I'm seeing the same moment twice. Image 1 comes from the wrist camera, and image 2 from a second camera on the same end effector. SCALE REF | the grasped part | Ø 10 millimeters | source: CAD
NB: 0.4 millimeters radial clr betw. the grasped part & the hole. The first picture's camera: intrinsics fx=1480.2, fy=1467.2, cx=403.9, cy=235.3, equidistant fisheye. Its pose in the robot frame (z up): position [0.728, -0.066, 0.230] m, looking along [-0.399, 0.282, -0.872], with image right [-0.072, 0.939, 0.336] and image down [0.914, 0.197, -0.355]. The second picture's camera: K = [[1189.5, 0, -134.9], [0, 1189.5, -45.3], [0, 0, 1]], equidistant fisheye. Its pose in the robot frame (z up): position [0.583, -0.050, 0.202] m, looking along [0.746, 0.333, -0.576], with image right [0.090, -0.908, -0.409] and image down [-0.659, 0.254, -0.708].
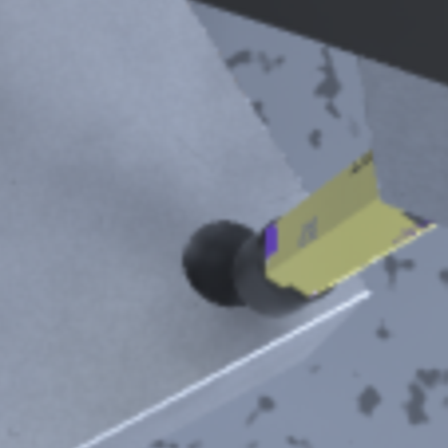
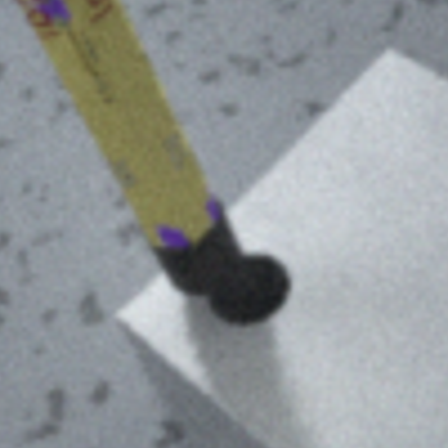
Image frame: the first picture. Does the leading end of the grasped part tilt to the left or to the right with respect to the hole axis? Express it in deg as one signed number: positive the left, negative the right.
4

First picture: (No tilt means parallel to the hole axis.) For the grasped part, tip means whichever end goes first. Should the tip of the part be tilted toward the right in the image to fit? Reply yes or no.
yes

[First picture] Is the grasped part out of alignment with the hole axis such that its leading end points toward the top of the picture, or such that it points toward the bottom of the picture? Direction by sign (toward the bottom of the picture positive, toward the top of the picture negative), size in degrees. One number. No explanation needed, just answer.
-6

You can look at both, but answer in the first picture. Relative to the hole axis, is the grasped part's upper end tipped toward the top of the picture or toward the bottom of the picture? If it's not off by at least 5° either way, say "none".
down

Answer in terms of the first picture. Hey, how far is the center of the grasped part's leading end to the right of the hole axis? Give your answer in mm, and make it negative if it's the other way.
4.3

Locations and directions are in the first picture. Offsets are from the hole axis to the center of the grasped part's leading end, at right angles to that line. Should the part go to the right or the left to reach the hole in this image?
The left

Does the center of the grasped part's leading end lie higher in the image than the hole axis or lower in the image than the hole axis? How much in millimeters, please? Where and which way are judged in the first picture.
lower, 2.3 mm

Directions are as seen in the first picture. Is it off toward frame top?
No

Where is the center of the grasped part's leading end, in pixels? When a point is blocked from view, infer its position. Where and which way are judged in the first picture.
(271,276)

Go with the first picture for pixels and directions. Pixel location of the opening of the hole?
(228,263)

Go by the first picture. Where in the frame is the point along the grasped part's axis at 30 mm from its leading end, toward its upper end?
(373,208)

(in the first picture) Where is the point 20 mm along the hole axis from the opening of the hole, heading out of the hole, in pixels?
(272,199)

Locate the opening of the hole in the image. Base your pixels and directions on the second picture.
(248,288)

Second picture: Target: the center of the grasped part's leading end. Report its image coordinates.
(207,268)

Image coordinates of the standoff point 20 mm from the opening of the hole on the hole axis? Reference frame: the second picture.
(218,199)

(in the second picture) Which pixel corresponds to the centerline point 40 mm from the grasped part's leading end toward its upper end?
(92,42)

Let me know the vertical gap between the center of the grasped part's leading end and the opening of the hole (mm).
3.6 mm

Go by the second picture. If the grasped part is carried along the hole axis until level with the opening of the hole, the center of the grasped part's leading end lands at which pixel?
(212,282)

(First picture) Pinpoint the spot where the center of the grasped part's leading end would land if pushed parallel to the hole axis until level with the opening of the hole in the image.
(263,286)
